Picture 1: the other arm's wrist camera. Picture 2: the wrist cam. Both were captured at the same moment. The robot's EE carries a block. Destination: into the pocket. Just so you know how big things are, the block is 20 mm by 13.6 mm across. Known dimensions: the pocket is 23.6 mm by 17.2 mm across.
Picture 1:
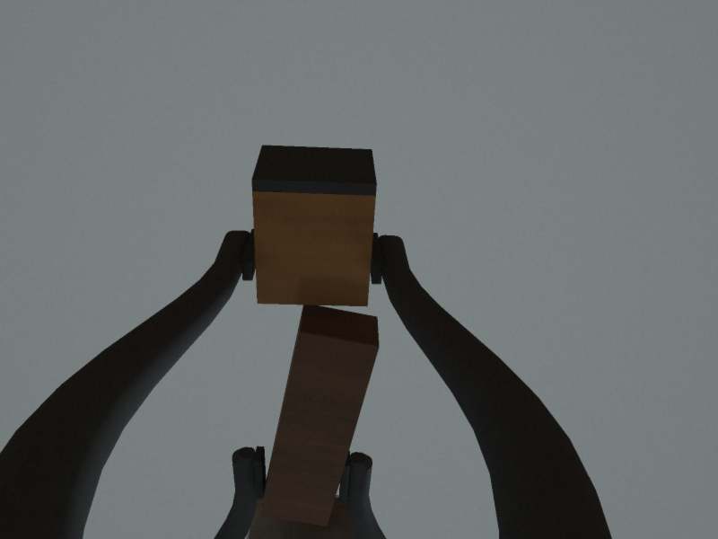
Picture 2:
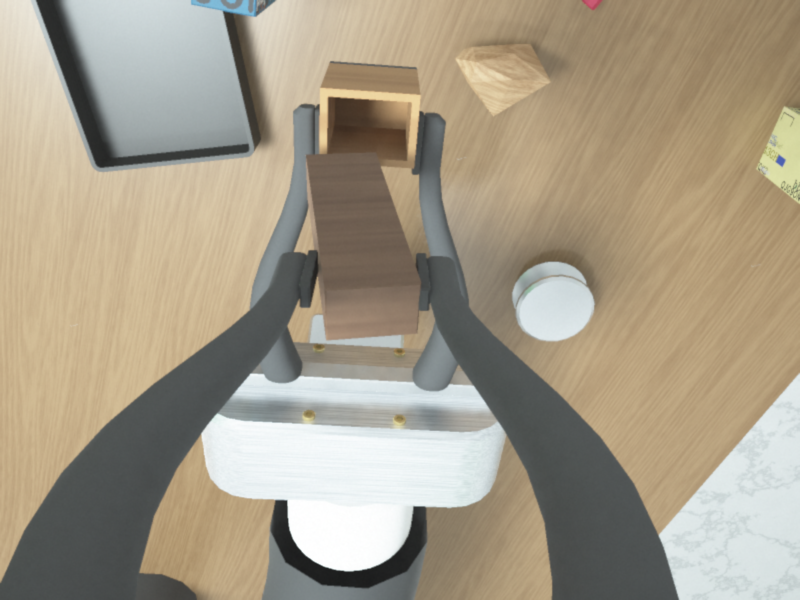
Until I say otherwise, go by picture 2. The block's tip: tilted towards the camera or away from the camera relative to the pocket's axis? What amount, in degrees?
Towards, 3 deg

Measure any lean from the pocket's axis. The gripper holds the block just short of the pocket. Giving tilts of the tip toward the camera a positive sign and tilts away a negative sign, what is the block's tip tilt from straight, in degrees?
+3°

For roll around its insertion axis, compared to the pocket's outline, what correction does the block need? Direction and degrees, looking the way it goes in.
Clockwise 2°

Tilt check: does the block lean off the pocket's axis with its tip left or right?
Left

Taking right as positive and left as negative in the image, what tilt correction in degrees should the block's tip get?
10°

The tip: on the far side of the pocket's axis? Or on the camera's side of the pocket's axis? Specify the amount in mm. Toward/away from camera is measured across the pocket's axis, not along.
Far side, 13.4 mm

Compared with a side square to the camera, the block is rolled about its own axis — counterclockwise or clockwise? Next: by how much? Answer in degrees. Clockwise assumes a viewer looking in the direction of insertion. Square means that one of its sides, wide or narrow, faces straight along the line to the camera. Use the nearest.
Clockwise, 11 deg

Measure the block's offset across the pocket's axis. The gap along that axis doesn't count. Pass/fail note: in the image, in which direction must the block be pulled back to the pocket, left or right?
Right
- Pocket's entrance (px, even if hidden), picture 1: (314, 281)
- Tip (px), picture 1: (340, 323)
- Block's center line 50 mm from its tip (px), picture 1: (305, 464)
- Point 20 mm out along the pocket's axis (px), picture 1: (313, 340)
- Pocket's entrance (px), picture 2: (368, 129)
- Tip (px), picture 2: (341, 174)
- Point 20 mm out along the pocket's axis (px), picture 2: (366, 153)
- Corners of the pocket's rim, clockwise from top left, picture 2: (327, 96), (412, 102), (407, 161), (326, 155)
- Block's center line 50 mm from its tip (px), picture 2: (363, 269)
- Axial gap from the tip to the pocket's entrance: 4.0 mm
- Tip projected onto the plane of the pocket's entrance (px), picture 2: (342, 169)
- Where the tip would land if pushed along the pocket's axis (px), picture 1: (341, 310)
